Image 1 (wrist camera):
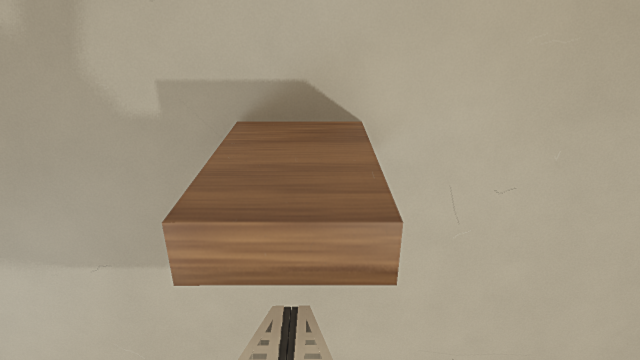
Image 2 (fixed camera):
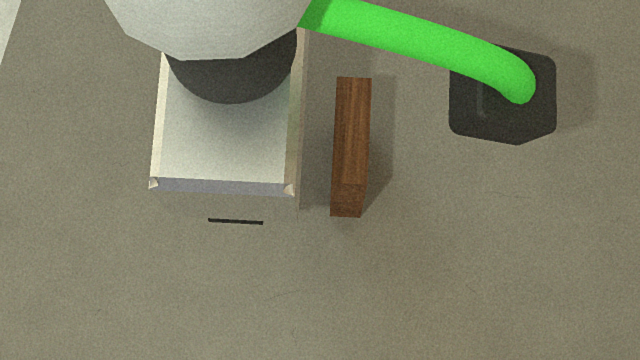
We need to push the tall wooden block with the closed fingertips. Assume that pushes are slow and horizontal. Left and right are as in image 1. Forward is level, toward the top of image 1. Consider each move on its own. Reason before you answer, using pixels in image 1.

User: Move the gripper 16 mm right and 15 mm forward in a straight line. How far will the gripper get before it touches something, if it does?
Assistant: Path of the gripper's tip: [291, 324] to [337, 290]
Height above the table: 57 mm to 57 mm
Nothing is in the way.
Answer: All the way

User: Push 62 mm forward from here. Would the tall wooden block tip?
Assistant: Center of mass: [294, 180]
Path: [291, 324] to [285, 155]
The push is 57 mm up, and the edge of the base is 9 mm past the center of mass.
Tipping takes table friction over about 0.2, and most tables have more.
Answer: Yes.
